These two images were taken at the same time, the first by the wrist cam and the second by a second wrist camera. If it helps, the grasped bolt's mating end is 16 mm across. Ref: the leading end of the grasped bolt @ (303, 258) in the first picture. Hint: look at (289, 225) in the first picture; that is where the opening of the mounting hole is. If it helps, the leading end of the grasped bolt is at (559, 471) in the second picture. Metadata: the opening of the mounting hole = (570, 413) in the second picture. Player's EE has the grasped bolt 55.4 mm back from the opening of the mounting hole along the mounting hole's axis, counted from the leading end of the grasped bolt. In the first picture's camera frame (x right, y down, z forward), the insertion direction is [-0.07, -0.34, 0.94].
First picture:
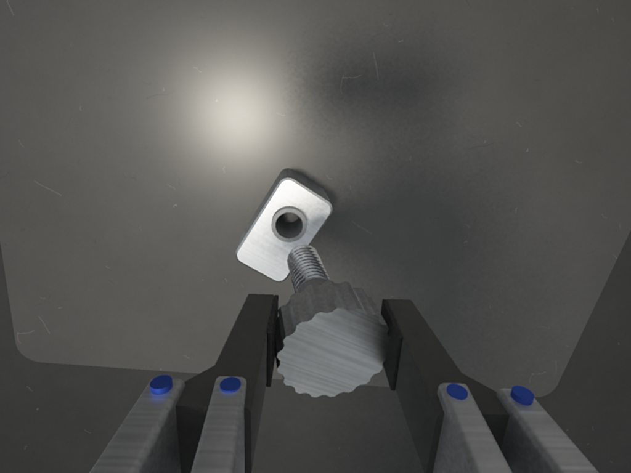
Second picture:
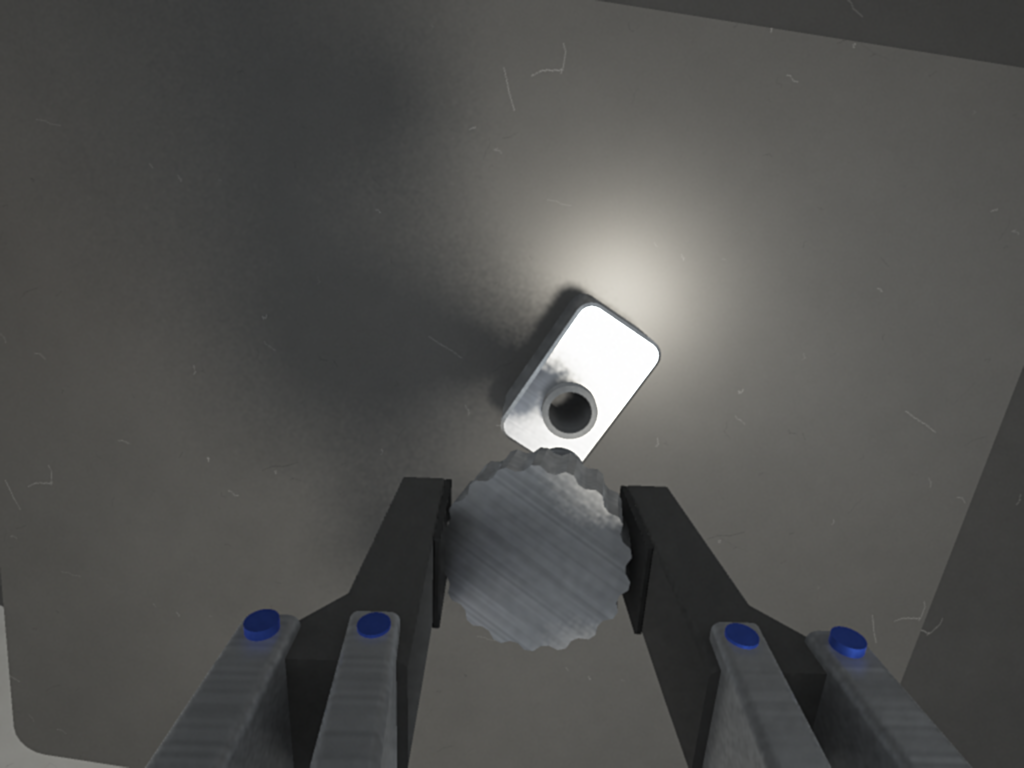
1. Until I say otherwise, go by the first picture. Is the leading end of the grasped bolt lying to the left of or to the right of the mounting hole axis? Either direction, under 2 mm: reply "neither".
right
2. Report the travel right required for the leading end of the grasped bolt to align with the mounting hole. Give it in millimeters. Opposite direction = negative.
-6.7
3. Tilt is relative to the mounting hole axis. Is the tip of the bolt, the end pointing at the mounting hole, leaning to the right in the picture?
No
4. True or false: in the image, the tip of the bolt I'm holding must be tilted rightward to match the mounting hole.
True
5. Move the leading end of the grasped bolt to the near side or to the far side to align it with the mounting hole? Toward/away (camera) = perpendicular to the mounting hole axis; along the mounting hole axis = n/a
far side
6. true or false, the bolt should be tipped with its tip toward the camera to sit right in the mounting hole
false
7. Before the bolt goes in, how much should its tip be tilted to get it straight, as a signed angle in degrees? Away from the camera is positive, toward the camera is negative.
+7°
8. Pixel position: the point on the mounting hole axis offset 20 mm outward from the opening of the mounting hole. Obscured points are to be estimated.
(289, 236)
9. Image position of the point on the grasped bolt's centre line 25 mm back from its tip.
(313, 288)
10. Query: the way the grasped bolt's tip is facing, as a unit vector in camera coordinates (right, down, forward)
[-0.20, -0.44, 0.87]
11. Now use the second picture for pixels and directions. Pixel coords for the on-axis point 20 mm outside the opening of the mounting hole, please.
(573, 429)
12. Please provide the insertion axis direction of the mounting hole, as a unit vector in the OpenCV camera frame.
[0.04, -0.25, 0.97]
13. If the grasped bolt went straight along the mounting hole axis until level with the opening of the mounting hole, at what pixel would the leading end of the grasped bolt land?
(553, 416)
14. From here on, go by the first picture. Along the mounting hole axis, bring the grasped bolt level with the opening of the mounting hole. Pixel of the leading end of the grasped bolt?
(299, 223)
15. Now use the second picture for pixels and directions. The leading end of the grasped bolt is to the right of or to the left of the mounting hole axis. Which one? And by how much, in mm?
6.8 mm left
